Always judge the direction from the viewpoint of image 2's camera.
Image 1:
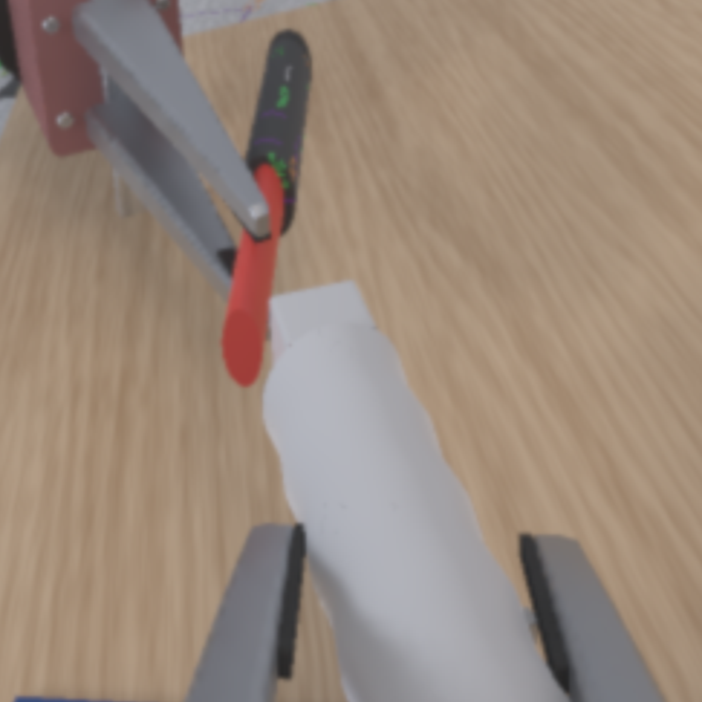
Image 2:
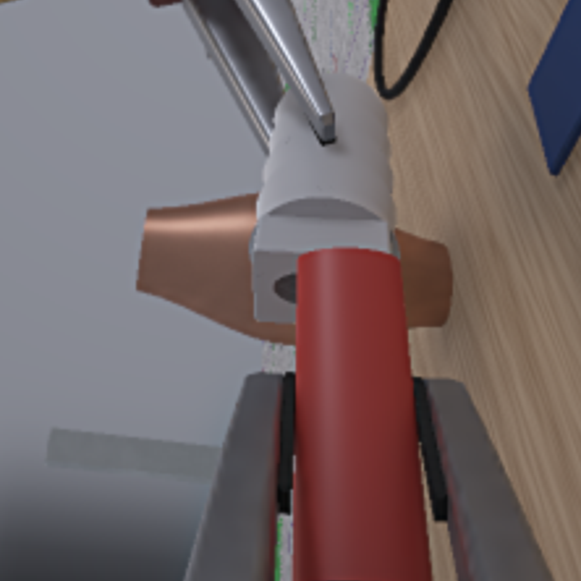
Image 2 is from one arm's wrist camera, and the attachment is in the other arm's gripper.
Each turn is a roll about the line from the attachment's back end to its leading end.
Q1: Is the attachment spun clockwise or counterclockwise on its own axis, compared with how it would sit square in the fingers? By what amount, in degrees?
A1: 0°
